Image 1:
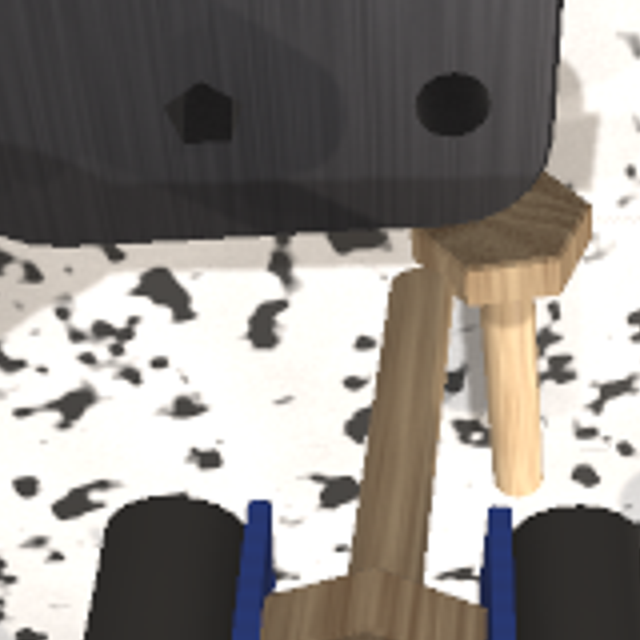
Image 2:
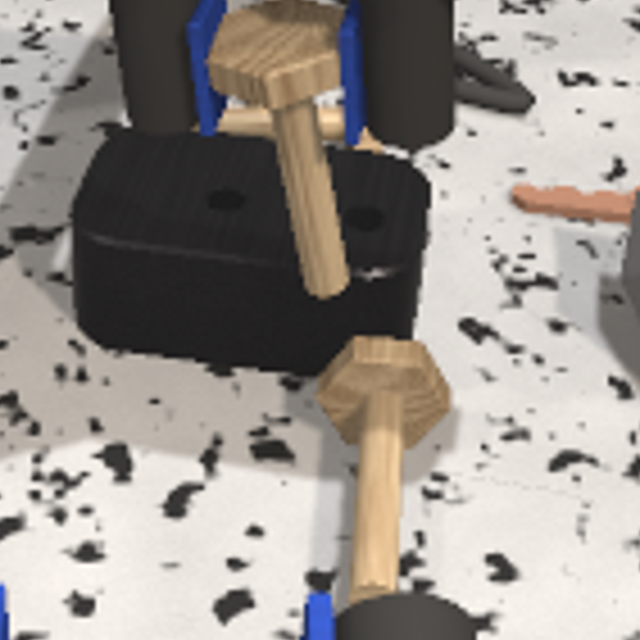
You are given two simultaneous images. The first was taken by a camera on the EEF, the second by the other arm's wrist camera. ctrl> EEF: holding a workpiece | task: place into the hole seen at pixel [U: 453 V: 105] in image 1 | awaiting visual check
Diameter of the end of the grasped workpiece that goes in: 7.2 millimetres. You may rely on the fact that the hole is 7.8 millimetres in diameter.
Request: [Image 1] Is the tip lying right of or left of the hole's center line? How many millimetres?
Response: left, 6.5 mm

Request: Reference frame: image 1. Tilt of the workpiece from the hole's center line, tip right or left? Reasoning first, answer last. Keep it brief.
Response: Tip at (422, 290)
30 mm back along its center line: (393, 515)
If it were straight, that would be at (452, 495)
The difference has a component of 62.4 px left
At about 10.44 px/mm, that's 62.4 / 10.44 = 6.0 mm
Its tail end leans asin(6.0 / 30) = 12° that way, so its tip points right
Answer: right

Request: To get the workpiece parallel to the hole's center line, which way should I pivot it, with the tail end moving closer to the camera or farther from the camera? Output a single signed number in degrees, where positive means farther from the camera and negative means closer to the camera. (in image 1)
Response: -4

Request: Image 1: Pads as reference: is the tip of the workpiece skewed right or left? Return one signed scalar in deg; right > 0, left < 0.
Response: 5

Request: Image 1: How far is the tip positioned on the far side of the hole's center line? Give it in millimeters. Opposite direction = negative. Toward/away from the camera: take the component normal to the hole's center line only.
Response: 21.9
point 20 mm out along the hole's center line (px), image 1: (477, 228)
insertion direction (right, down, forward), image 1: [-0.17, -0.67, 0.72]
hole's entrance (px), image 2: (364, 218)
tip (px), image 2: (326, 281)
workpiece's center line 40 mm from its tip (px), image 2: (288, 82)
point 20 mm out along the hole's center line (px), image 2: (373, 121)
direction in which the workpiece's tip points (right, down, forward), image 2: [0.13, 0.69, 0.71]
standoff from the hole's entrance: 2.4 mm
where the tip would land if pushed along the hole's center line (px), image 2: (326, 293)
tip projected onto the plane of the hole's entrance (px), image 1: (420, 276)
